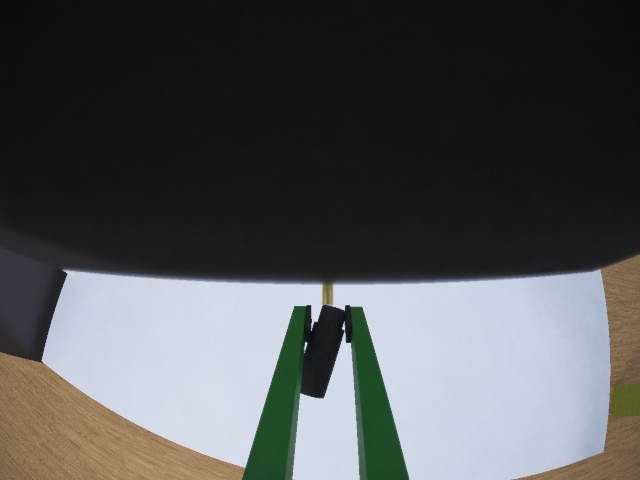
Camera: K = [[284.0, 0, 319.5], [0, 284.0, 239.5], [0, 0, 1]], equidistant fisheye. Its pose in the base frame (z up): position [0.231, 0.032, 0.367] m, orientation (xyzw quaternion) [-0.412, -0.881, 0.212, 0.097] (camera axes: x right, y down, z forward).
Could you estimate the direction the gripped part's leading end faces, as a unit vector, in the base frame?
[-0.92, -0.39, 0.08]

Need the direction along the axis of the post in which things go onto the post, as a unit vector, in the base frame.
[-0.77, -0.63, 0.05]

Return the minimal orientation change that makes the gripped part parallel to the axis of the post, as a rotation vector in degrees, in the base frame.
[2, -1, 16]

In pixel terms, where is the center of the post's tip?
(327, 305)

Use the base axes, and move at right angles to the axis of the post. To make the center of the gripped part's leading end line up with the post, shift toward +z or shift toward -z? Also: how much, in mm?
Can't tell exactly from this view: somewhere between 3.0 mm -z and 8.0 mm +z. I'd look again from closer, or from another side.

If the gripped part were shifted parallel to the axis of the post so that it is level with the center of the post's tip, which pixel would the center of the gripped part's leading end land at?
(334, 304)

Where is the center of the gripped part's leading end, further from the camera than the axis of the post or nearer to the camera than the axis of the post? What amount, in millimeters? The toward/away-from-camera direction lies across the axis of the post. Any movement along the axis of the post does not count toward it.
Hard to tell from this view: probably between 6.0 mm nearer and 6.0 mm further. I'd look again from closer, or from another side.

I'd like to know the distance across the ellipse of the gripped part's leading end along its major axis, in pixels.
25

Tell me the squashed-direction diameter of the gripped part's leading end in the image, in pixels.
4

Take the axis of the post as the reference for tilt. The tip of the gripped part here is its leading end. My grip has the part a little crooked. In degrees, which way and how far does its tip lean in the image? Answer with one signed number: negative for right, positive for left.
-16°

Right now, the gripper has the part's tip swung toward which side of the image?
Right

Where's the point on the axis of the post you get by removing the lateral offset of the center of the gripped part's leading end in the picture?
(327, 309)

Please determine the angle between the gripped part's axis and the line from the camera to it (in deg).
81

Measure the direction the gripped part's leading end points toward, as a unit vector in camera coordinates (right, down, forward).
[0.29, -0.89, 0.36]

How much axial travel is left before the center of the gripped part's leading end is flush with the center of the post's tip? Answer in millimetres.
2.1 mm

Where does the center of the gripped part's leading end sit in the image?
(334, 308)

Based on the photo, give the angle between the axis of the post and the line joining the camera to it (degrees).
79

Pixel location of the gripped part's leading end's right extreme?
(346, 312)

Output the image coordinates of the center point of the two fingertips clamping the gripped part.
(328, 313)

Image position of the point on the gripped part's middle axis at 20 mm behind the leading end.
(322, 347)
